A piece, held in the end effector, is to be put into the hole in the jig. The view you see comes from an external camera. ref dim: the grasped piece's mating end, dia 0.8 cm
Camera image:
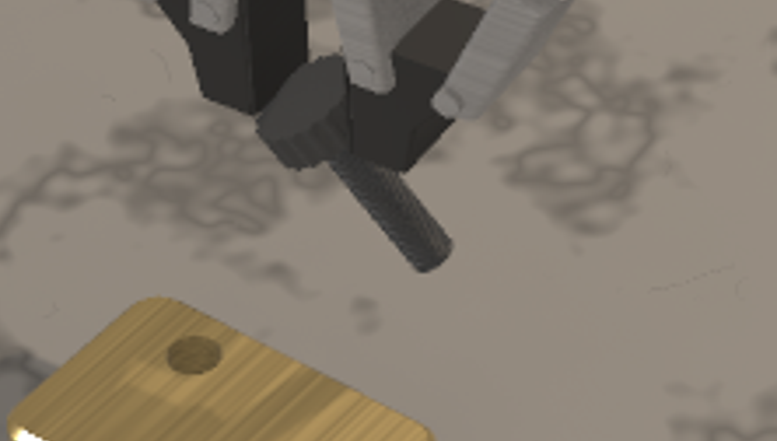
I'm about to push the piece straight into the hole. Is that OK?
Not yet. Tilt the piece's top 31° right and 7° toward the camera, pivoting on its lower end. Move the piece 39.8 mm left and 11.7 mm toward the camera. Then push it straight in.
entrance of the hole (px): (194, 355)
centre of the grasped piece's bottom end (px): (434, 256)
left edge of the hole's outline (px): (165, 357)
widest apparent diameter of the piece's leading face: 47 px
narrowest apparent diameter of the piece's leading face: 24 px
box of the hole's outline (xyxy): [165, 335, 222, 375]
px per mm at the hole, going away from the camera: 4.3
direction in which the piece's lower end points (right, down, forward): [0.55, 0.65, 0.52]
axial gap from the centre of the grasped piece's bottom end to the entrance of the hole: 7.6 mm
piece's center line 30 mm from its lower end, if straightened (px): (429, 114)
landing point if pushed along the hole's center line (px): (435, 290)
